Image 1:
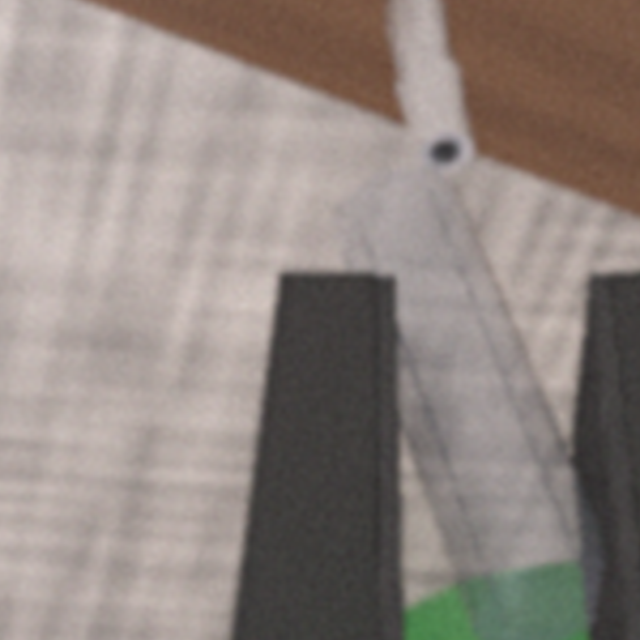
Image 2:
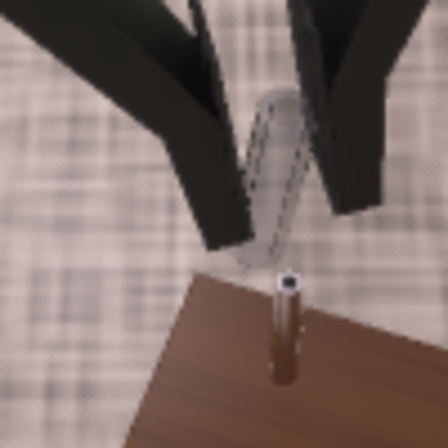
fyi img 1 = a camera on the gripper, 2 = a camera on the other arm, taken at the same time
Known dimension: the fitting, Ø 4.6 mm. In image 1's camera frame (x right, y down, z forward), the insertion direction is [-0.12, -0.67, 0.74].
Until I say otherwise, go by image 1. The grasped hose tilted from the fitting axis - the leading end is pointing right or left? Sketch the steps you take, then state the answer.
Leading end at x=396, y=212
30 mm back along its center line: x=545, y=598
If it were straight, that would be at x=473, y=614
The difference has a component of 73.1 px right
At about 18.74 px/mm, that's 73.1 / 18.74 = 3.9 mm
Its tail end leans asin(3.9 / 30) = 7° that way, so its leading end points left
Answer: Left
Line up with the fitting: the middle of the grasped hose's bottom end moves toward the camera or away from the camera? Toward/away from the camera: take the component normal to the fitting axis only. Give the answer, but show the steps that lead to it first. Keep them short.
Image 1: leading end at x=396, y=212, fitting at x=445, y=152
Image 2: leading end at x=255, y=245, fitting at x=289, y=282
Let g be the gap along the axis, d the offset away from image 1's camera, and s the offset to the right in image 1
s ≈ -3.9 mm
In image 1 it looks 3.0 mm out along the axis: 0.72 g + 0.7 d + 0.01 s = 3.0
In image 2 it looks 4.8 mm out along the axis: 0.5 g - 0.76 d + 0.4 s = 4.8
Solving: g = 7.5 mm, d = -3.4 mm
Answer: Away
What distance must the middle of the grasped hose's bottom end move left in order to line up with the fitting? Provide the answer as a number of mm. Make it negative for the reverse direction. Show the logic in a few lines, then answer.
Leading end at x=396, y=212, fitting at x=445, y=152
Gap along the axis ≈ 7.5 mm
Pushed straight on, it lands at x=380, y=128
Its miss has a component of 59.5 px left
Scale that way ≈ 15.38 px/mm
Offset = 59.5 / 15.38 = 3.9 mm
Answer: -3.9
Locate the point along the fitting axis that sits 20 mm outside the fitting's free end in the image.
x=497, y=387
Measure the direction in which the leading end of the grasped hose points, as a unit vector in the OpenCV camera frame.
[-0.25, -0.64, 0.73]
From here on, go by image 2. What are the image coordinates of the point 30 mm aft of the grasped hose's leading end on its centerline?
x=289, y=114
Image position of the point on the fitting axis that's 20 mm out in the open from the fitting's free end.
x=294, y=207
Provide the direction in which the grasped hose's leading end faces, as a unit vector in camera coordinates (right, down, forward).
[-0.09, 0.57, 0.82]
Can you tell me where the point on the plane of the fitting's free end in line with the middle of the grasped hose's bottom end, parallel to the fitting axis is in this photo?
x=254, y=273
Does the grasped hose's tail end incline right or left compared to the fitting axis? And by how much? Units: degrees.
Right, 7 deg
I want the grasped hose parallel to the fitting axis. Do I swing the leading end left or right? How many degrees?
Right, 7 deg
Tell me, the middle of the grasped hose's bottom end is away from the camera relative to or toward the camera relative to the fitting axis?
Away
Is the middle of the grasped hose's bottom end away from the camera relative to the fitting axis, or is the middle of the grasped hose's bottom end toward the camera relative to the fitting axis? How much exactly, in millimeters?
Away, 1.3 mm
